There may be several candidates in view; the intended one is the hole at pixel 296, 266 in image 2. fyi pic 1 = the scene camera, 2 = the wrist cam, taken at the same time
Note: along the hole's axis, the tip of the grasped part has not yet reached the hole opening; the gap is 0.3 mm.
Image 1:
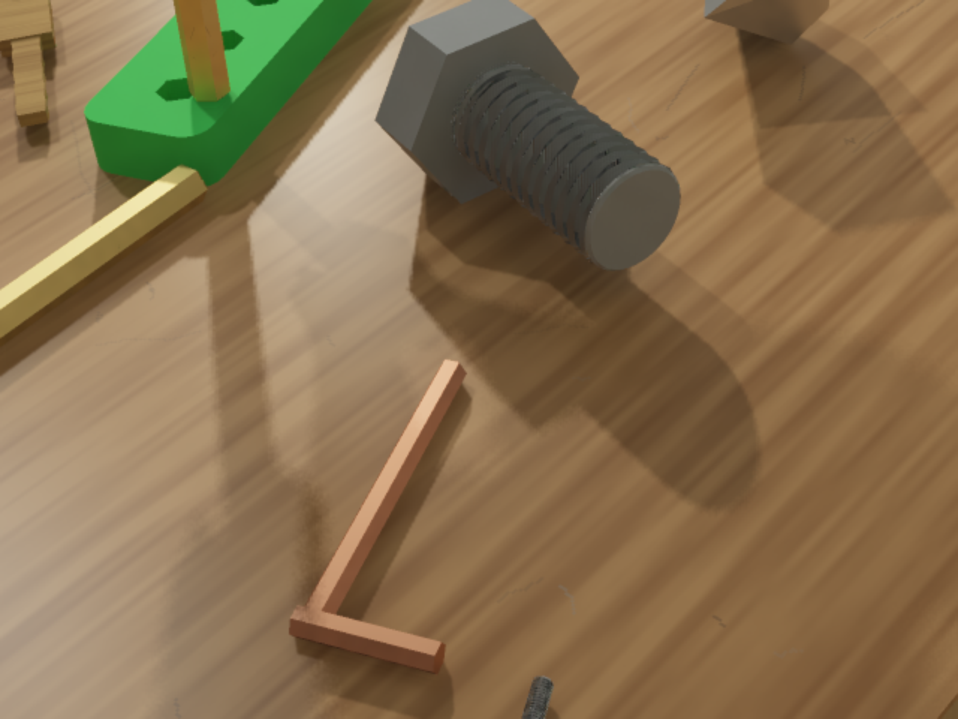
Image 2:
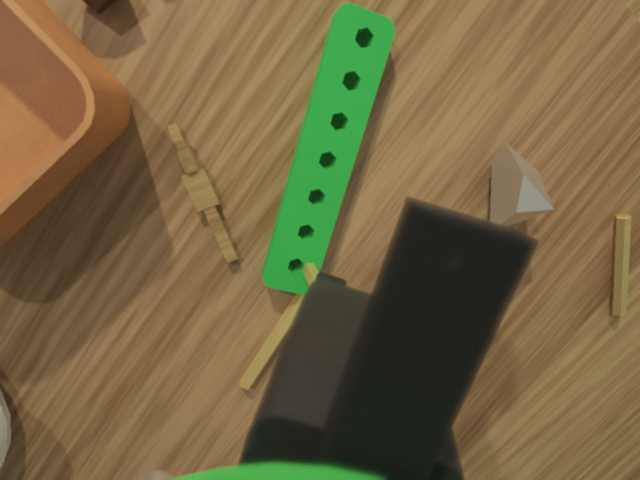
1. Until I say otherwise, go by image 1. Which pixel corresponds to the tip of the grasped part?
(210, 93)

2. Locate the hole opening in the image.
(177, 89)

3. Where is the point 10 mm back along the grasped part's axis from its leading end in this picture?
(202, 46)

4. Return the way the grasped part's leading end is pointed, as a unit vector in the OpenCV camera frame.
[0.05, 0.76, 0.64]

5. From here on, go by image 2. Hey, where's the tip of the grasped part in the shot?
(309, 269)

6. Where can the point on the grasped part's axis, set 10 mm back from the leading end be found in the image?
(313, 276)

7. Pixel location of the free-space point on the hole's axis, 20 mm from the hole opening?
(300, 281)

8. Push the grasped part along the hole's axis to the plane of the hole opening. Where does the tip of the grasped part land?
(309, 269)

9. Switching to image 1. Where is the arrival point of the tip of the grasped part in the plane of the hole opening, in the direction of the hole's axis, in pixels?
(210, 94)

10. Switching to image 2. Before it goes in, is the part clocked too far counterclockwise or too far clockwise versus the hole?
clockwise

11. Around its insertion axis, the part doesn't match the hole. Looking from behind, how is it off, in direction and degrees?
Clockwise by 11°

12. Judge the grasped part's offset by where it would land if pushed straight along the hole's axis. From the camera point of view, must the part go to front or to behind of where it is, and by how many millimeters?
To front, 4 mm

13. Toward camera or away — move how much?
4 mm toward the camera.

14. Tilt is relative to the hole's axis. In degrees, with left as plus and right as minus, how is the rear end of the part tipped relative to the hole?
-2°

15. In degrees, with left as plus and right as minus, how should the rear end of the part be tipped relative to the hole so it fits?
+2°
